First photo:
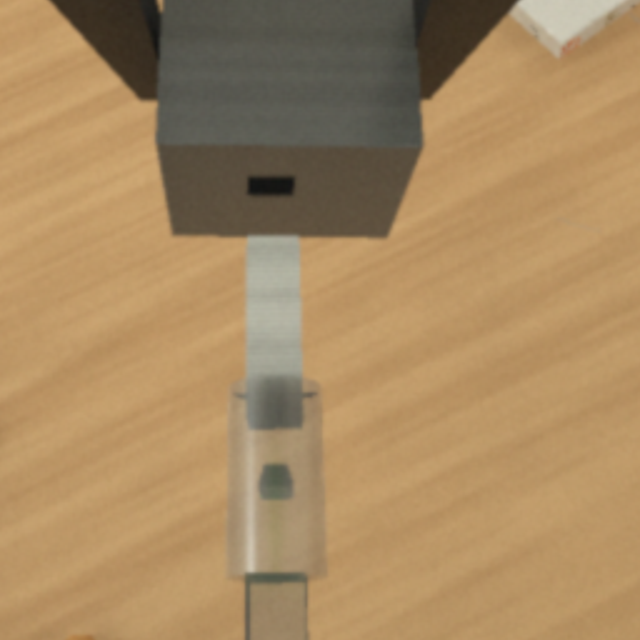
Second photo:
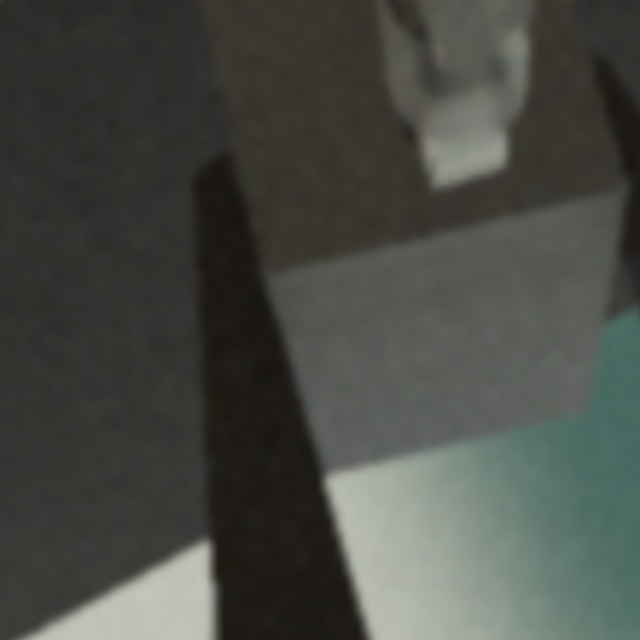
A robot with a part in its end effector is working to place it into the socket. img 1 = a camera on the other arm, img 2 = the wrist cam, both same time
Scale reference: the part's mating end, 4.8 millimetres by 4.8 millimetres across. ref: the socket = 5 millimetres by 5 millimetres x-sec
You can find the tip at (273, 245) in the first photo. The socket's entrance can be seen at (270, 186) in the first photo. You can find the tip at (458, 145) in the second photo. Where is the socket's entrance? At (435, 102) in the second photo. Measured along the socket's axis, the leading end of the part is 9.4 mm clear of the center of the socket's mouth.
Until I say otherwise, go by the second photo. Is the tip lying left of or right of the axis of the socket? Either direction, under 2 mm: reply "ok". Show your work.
Tip at (458, 145), socket at (435, 102)
Gap along the axis ≈ 9.4 mm
Pushed straight in, it lands at (459, 193)
Its miss has a component of 20.0 px right
Scale that way ≈ 14.29 px/mm
Offset = 20.0 / 14.29 = 1.4 mm
Answer: ok
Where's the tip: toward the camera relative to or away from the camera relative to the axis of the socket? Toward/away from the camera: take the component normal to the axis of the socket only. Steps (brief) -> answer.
The second photo: tip at (458, 145), socket at (435, 102)
The first photo: tip at (273, 245), socket at (270, 186)
Let g be the gap along the axis, d the offset away from the second photo's camera, and s the offset to the right in the second photo
s ≈ 1.4 mm
In the second photo it looks -2.9 mm out along the axis: 0.38 g + 0.93 d - 0.01 s = -2.9
In the first photo it looks 5.6 mm out along the axis: 0.91 g + 0.4 d - 0.1 s = 5.6
Solving: g = 9.4 mm, d = -6.9 mm
Answer: Toward
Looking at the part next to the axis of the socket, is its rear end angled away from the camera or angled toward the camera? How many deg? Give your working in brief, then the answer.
If it were straight, the part would be seen about 21° from end-on
It's seen about 19° from end-on
Its rear end leans 21 - 19 = 2° toward the camera, so its tip points away from the camera
Answer: Toward, 2 degrees
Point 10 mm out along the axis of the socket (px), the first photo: (271, 276)
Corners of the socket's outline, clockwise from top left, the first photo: (247, 175), (295, 176), (293, 196), (246, 195)
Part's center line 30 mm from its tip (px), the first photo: (277, 588)
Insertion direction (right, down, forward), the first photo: [-0.01, -0.92, 0.40]
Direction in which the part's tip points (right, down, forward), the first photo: [-0.01, -0.90, 0.44]
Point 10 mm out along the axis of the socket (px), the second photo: (432, 45)
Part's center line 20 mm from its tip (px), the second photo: (455, 33)
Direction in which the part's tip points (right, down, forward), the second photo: [0.01, 0.29, 0.96]
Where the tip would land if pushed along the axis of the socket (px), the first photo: (273, 156)
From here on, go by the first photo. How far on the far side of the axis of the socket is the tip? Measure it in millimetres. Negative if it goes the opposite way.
-7.0
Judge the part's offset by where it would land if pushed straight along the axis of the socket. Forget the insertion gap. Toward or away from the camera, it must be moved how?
Away from the camera
